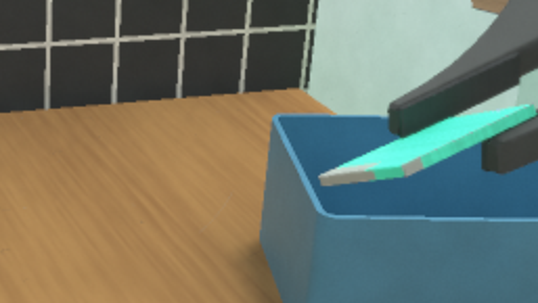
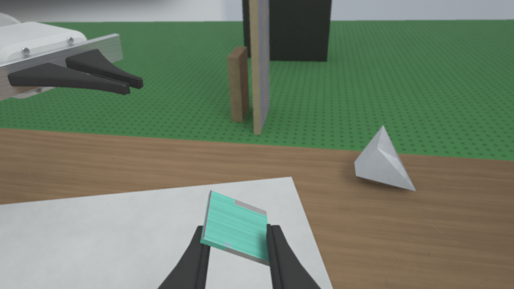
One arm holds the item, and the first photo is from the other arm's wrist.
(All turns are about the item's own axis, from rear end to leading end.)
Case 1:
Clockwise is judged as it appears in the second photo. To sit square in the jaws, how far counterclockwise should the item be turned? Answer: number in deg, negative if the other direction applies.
23
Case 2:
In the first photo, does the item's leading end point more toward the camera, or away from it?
Toward
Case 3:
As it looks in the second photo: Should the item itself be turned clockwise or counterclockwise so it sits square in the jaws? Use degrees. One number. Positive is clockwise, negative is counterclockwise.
-23
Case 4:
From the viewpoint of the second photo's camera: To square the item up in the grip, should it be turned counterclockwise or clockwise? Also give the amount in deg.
Counterclockwise, 23°
